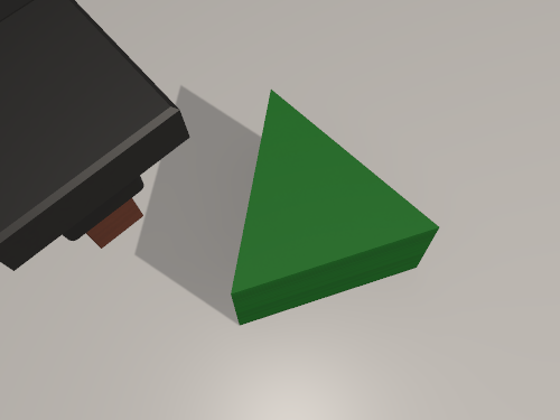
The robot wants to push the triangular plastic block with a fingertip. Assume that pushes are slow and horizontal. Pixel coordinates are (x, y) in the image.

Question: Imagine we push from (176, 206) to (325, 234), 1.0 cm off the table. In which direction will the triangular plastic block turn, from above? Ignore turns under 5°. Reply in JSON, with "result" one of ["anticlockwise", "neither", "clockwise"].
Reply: {"result": "neither"}

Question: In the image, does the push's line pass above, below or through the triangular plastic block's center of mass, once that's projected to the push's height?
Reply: Through it

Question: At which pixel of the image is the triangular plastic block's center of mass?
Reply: (311, 221)

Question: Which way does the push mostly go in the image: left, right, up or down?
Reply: right
